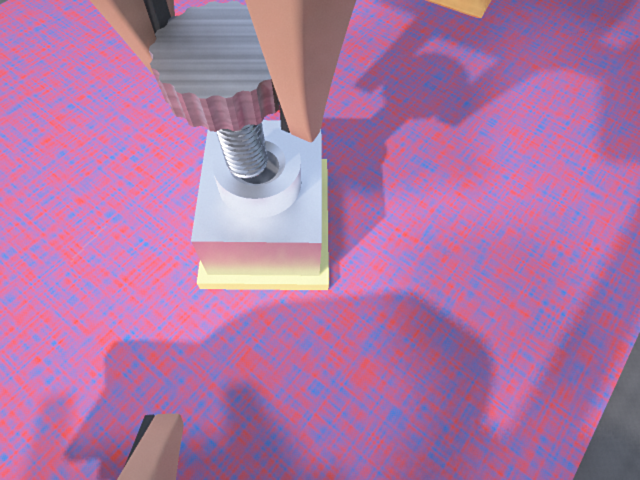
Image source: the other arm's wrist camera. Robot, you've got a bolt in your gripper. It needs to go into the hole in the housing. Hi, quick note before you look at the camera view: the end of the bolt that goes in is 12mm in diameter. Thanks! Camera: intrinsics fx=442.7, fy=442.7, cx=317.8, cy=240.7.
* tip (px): [247, 161]
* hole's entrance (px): [256, 161]
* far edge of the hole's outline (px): [253, 145]
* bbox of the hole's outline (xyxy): [234, 144, 278, 179]
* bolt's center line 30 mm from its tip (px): [227, 80]
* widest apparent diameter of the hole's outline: 44 px
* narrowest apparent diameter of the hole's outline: 35 px
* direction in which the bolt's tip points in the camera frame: [0.00, 0.45, 0.89]
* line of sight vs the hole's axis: 38°
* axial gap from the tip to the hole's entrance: 4.9 mm
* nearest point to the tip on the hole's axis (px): [255, 151]
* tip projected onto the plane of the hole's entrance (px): [249, 172]

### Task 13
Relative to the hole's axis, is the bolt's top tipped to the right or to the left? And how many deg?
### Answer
left, 2°

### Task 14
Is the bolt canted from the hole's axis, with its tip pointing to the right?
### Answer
yes

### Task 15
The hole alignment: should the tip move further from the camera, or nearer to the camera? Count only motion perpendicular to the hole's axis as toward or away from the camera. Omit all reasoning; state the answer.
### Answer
further

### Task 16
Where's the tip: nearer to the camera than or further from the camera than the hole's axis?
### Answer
nearer

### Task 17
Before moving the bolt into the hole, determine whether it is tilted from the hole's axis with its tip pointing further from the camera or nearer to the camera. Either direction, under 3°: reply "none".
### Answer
none
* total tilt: 2°
